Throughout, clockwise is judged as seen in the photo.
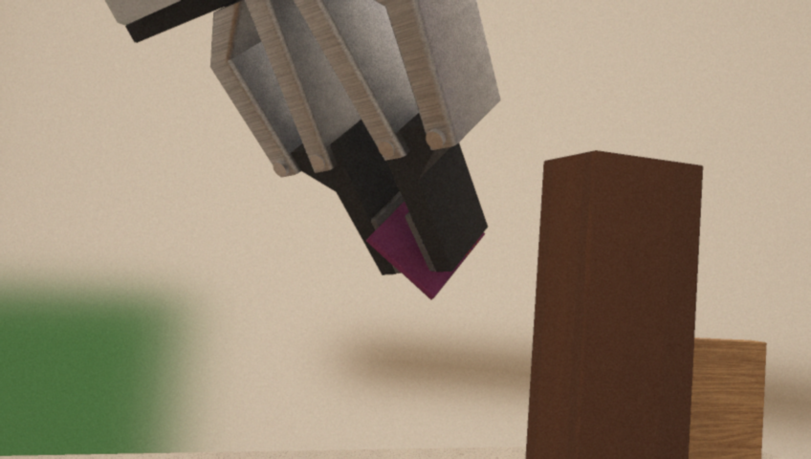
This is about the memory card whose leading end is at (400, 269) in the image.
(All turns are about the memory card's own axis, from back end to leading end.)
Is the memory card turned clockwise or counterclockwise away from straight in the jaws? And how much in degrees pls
Counterclockwise, 32°
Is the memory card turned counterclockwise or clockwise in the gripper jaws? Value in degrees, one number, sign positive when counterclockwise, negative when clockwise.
32
